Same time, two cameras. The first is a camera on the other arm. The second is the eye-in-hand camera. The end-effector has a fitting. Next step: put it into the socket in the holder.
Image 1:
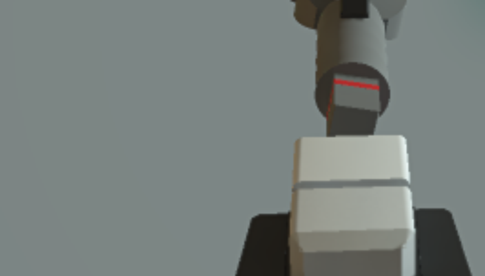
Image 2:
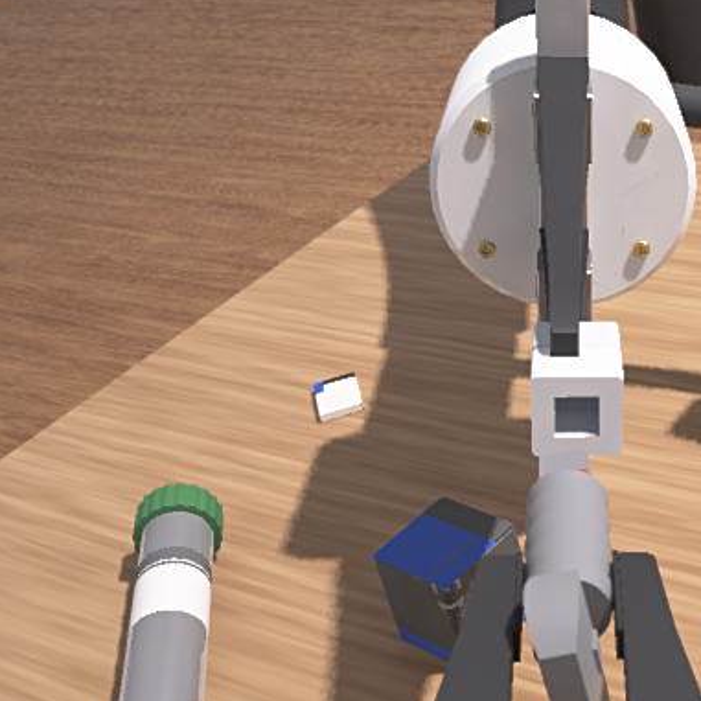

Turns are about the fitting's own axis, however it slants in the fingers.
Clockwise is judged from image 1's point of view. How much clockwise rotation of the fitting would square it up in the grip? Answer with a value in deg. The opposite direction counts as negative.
-12
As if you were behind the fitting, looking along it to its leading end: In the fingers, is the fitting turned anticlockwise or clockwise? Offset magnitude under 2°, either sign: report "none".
anticlockwise
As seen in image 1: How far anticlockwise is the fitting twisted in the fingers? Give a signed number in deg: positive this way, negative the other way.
-12
